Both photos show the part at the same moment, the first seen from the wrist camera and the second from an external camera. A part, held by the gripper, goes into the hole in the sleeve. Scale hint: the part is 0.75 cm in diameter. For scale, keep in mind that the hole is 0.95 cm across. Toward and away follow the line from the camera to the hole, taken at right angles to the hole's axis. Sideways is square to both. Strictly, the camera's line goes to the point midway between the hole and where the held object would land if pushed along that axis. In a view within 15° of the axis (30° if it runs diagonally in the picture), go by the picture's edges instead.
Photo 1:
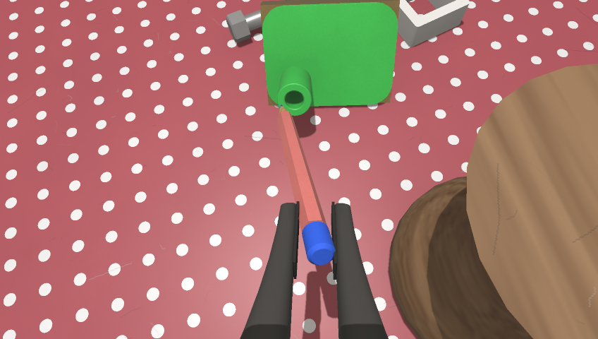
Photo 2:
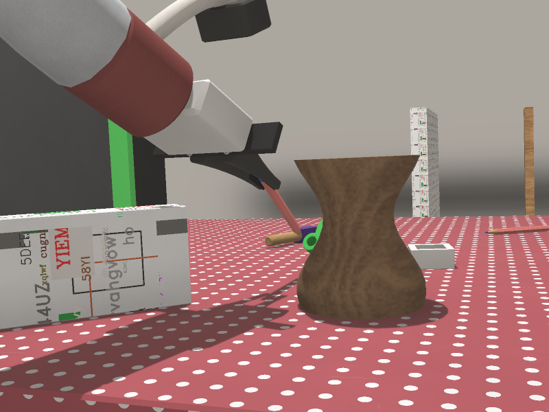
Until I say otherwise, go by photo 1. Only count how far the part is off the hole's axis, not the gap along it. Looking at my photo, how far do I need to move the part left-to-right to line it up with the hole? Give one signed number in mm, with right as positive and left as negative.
+6.1 mm
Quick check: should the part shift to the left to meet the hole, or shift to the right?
It should shift to the right.
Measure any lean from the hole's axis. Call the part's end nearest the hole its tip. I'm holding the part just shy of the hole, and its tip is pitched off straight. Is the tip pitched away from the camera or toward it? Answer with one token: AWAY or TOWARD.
AWAY
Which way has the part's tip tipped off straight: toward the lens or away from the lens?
Away from the lens, by 4°.
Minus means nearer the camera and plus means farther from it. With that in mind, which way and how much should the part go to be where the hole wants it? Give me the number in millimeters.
-1.2 mm
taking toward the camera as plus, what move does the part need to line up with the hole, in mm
+1.2 mm
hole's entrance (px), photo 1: x=294, y=100
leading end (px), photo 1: x=281, y=105
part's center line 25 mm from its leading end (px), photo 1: x=286, y=125
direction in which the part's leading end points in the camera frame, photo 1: [-0.14, -0.50, 0.85]
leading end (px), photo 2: x=302, y=238
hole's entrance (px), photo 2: x=311, y=241
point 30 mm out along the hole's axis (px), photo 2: x=295, y=225
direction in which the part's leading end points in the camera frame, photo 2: [0.34, 0.52, 0.78]
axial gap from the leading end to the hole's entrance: 5.2 mm
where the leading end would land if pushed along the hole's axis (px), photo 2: x=305, y=241
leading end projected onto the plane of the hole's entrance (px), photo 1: x=281, y=101
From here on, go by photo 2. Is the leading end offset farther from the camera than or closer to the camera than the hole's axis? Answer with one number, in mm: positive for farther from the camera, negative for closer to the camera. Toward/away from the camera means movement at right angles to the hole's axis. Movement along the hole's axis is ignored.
4.9
